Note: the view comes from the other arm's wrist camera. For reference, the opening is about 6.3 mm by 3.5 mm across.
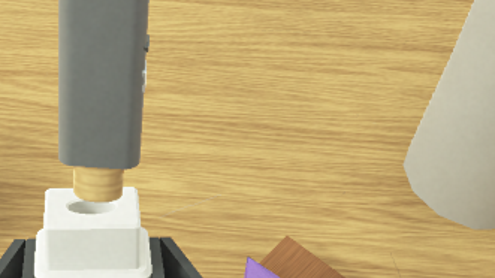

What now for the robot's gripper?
Swing the grasped part's tail end 2.0 degrees left and 5.4 degrees away from the camera, pivoting on its tip. Roll it 4.9 degrees counterclockwise, as seen from its tail end. Shift the grasped part 0.8 mm left and 4.9 mm away from the camera. Then push it straight in.
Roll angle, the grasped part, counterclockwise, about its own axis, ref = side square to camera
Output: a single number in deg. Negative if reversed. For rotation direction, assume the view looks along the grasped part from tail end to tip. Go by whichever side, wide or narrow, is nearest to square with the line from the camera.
-3.0
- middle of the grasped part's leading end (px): [97, 194]
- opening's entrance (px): [91, 205]
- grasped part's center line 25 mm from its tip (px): [103, 15]
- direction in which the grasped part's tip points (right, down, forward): [-0.02, 0.85, 0.53]
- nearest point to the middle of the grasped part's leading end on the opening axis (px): [91, 173]
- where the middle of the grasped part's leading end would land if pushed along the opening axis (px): [98, 226]
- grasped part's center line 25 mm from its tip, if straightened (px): [95, 6]
